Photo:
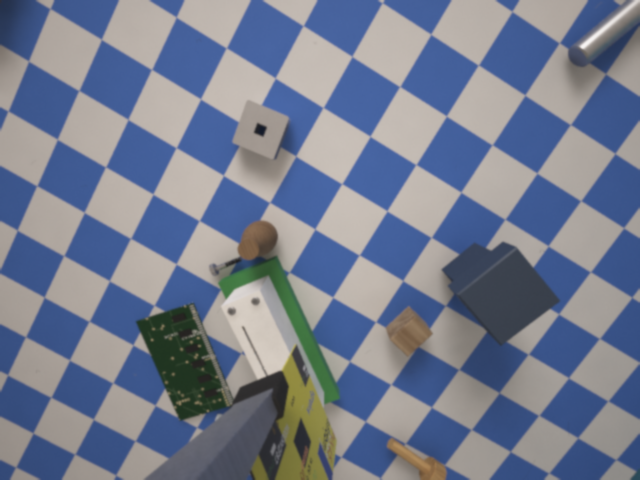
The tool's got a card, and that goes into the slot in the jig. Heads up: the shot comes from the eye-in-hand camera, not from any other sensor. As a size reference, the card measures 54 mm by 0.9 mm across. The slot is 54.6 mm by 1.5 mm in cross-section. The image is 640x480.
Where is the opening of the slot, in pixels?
(259, 361)
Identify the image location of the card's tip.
(316, 392)
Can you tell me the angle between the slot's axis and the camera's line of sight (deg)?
29.9 degrees
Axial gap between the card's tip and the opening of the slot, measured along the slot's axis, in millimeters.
61 mm
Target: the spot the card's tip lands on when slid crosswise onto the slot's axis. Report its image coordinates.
(238, 419)
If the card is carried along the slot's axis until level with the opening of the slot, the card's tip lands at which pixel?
(318, 339)
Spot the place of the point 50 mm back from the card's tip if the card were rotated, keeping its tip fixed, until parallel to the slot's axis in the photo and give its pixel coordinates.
(311, 468)
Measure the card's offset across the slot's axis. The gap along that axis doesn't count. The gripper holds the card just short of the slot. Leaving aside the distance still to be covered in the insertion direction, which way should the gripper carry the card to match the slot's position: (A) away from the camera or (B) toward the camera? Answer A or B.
A
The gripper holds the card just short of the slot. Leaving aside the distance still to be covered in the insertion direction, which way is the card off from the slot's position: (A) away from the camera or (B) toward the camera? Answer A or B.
B
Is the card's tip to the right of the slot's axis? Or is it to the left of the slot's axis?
Right
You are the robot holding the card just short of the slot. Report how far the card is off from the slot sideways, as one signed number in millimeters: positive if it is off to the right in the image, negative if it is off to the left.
+36 mm
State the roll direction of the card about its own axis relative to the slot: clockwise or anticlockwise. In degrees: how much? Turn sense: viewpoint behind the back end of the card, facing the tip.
Clockwise, 0.4 degrees
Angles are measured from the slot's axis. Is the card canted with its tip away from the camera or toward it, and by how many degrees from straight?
Tip away from the camera, 4.9°
